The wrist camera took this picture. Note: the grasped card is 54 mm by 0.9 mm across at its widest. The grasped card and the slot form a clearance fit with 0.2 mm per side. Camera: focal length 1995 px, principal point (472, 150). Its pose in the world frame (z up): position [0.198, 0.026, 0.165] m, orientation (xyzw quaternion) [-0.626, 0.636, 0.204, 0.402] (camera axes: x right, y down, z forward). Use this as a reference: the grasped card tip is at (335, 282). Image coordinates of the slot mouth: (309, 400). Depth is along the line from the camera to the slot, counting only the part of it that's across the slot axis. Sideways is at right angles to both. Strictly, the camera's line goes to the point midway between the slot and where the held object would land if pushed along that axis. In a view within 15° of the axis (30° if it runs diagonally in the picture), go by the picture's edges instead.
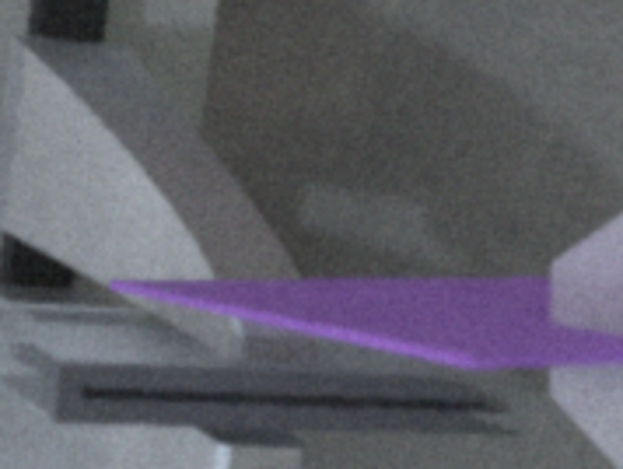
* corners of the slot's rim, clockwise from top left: (92, 387), (506, 402), (505, 412), (90, 399)
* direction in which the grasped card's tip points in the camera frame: [-0.46, -0.01, 0.89]
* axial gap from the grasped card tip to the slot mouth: 1.6 mm
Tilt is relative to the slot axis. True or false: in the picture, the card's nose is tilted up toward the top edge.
False
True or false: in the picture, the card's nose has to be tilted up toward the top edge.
True
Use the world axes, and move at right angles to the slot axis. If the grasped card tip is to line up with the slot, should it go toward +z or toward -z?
-z
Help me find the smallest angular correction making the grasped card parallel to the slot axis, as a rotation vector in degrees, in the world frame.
[0, -1, -3]
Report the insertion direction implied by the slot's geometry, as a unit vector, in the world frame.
[0.23, 0.96, -0.16]
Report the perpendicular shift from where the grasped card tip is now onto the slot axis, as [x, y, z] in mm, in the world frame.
[-13.7, 3.1, -1.3]
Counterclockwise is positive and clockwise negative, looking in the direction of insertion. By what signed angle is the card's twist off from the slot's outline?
+4°
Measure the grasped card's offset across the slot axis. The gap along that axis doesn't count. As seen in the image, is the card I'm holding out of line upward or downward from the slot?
upward
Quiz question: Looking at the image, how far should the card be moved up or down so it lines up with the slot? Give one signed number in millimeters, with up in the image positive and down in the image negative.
-13.9 mm
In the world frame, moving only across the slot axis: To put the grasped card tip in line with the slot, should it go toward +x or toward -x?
-x
